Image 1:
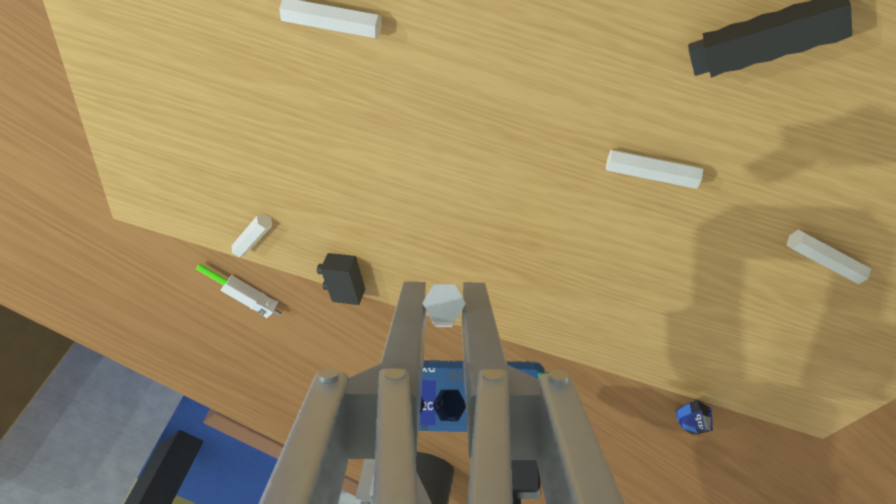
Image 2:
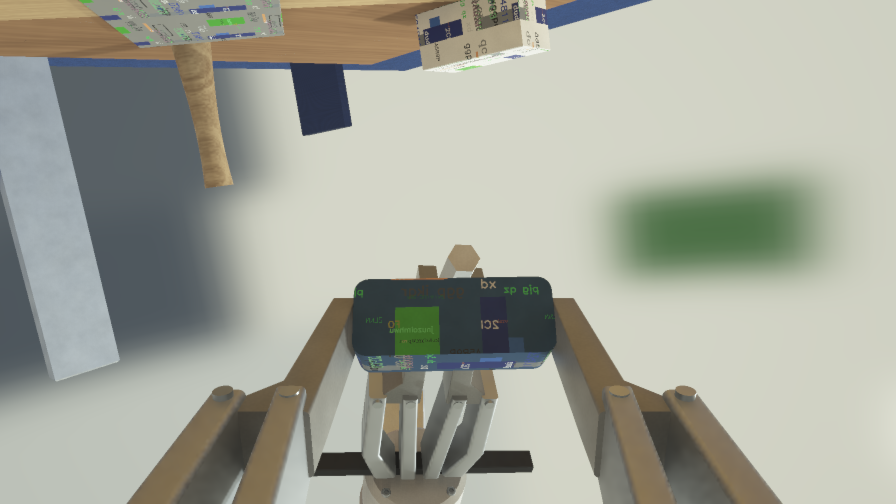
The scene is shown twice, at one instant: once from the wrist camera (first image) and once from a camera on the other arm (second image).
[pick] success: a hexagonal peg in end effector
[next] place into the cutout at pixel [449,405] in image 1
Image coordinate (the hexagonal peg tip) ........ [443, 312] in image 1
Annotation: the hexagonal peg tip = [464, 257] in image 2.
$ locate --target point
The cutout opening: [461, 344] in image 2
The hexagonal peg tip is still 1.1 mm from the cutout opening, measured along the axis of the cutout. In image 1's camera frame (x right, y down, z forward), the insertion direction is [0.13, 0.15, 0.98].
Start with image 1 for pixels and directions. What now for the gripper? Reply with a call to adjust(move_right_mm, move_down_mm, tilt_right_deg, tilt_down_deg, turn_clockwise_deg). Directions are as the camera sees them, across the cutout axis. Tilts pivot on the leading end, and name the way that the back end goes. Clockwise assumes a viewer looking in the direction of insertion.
adjust(2.1, 34.0, -9, 0, 0)
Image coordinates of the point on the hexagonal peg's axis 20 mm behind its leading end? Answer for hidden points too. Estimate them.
[443, 309]
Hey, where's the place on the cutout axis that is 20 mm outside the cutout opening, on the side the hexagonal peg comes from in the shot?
[441, 410]
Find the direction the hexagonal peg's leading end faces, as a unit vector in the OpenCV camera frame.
[-0.02, 0.14, 0.99]
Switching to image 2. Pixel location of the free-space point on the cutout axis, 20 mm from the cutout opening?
[458, 359]
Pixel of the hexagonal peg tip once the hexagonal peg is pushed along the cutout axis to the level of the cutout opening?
[464, 256]
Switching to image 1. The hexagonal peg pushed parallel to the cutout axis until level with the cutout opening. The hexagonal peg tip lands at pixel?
[444, 312]
